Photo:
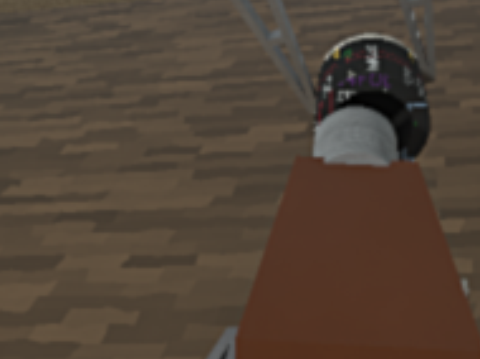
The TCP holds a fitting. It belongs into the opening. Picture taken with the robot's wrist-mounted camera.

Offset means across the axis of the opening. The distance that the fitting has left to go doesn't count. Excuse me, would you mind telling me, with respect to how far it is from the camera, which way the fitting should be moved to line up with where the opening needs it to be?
Farther from the camera
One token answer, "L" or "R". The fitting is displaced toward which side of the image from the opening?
L
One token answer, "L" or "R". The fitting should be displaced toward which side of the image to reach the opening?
R
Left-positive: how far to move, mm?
-5.3 mm
